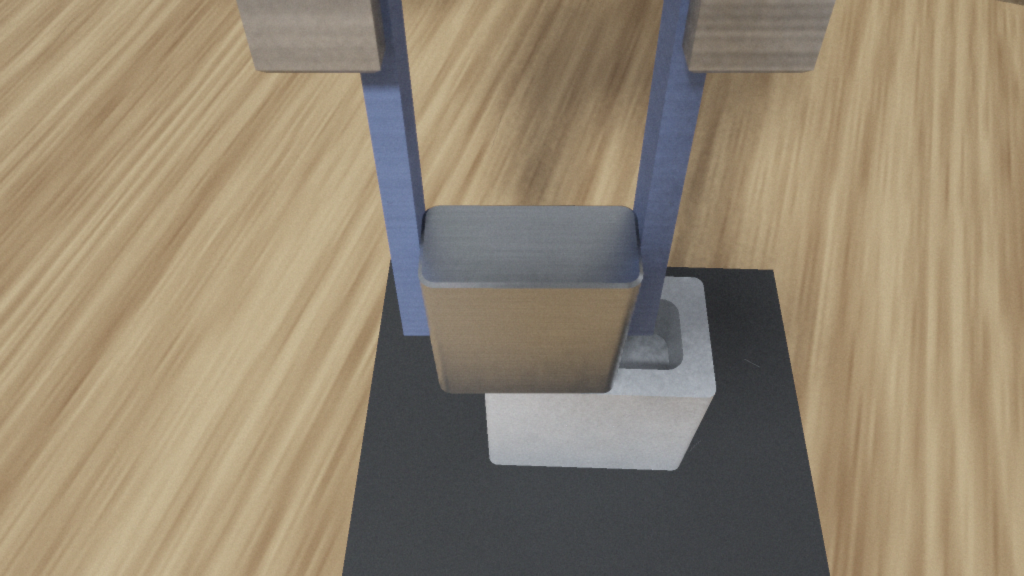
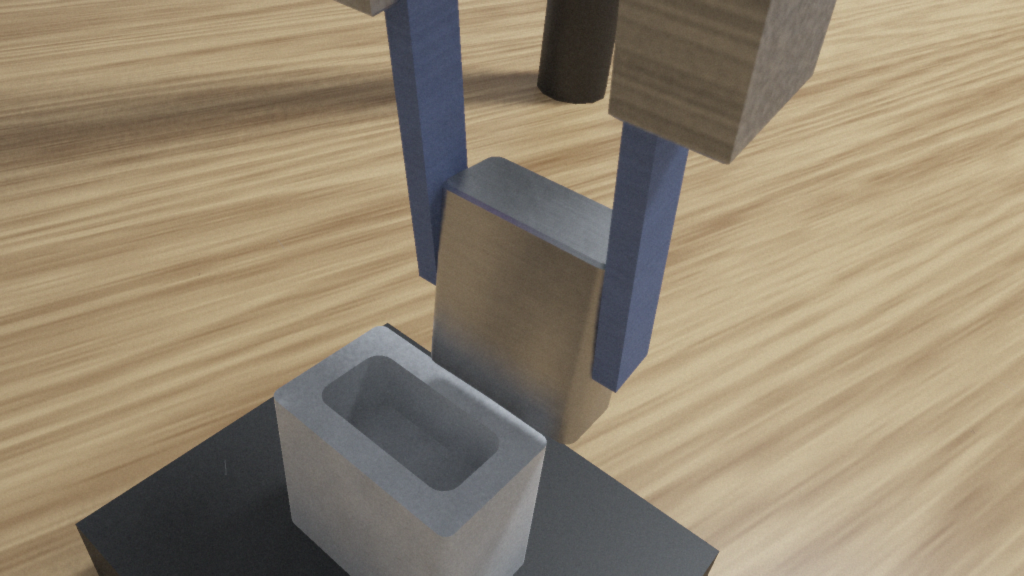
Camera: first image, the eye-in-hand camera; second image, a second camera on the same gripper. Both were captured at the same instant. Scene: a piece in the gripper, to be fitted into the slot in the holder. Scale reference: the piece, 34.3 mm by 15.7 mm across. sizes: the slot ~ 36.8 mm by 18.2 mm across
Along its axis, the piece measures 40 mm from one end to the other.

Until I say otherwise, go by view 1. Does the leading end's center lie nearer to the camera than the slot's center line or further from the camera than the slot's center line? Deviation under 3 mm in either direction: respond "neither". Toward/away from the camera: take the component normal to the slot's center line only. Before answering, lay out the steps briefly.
View 1: leading end at (526, 358), slot at (598, 331)
View 2: leading end at (517, 381), slot at (409, 417)
Let g be the gap along the axis, d the offset away from view 1's camera, and s the offset to the right in view 1
s ≈ -14.3 mm
In view 1 it looks -7.9 mm out along the axis: 0.51 g + 0.86 d + 0.07 s = -7.9
In view 2 it looks 6.8 mm out along the axis: 0.65 g - 0.49 d + 0.58 s = 6.8
Solving: g = 11.9 mm, d = -15.1 mm
So: nearer
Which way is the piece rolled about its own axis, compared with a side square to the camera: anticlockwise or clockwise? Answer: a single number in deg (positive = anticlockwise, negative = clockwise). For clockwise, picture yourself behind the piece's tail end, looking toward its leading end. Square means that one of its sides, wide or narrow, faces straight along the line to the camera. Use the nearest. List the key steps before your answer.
Across its leading end, its midline runs from (443, 358) to (609, 358)
Square to the camera, that would run from (443, 355) to (609, 361)
So it's rolled about 2° anticlockwise
So: 2
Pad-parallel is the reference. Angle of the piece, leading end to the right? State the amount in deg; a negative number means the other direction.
0
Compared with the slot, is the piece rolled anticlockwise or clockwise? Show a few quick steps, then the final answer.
Across its leading end, its midline runs from (443, 358) to (609, 358)
Matched to the slot, that would run from (443, 355) to (609, 361)
So it's rolled about 2° anticlockwise
So: anticlockwise
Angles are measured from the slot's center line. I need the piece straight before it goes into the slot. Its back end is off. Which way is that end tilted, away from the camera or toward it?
Toward the camera.
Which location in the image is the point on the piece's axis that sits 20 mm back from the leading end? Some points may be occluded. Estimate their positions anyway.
(528, 308)
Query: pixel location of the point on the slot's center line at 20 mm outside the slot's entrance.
(607, 281)
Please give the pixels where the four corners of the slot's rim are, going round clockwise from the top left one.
(516, 294), (677, 299), (684, 370), (513, 365)
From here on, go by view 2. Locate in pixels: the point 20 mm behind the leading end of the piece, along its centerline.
(531, 301)
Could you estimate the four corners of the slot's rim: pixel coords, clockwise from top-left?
(313, 394), (379, 350), (507, 442), (444, 498)
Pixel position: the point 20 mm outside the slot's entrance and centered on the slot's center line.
(410, 346)
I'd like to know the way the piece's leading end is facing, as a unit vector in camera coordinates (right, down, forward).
[-0.12, 0.79, 0.61]
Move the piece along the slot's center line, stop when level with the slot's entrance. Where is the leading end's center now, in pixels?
(512, 421)
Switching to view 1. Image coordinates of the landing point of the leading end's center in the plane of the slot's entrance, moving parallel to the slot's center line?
(525, 385)
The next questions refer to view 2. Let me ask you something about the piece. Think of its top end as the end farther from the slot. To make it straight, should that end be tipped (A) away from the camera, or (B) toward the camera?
B
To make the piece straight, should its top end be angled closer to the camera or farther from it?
It should be angled closer to the camera.
